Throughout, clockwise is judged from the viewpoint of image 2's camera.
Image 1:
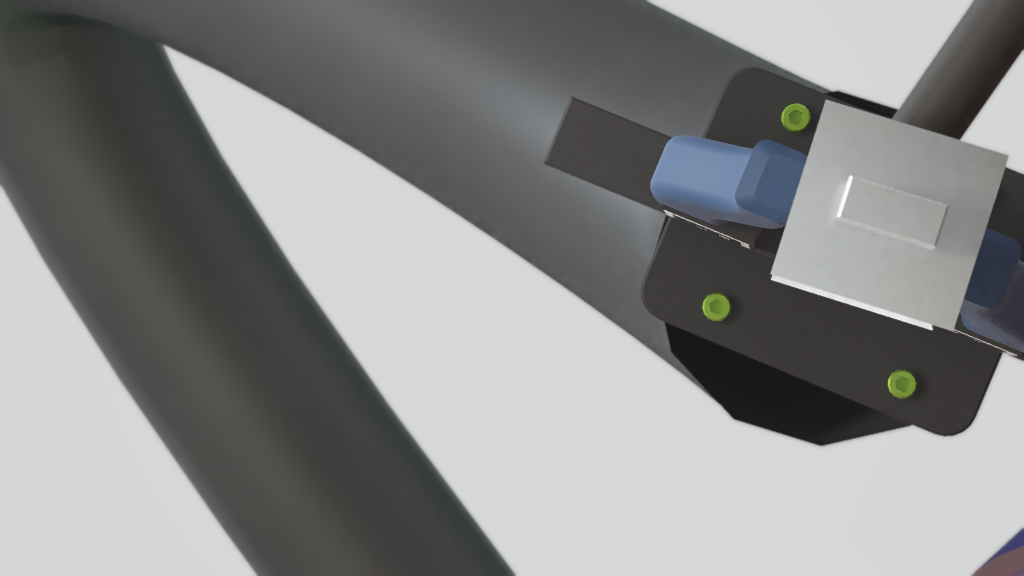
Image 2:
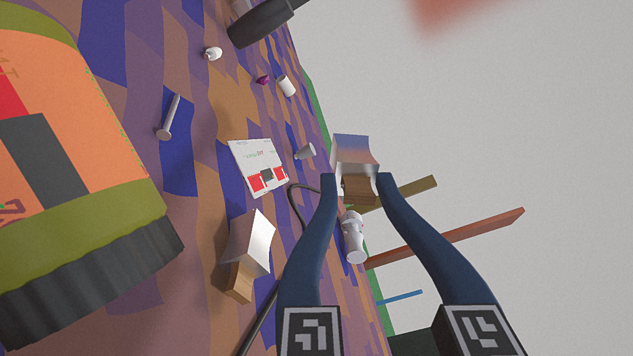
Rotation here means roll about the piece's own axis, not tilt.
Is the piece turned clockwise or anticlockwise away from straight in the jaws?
clockwise
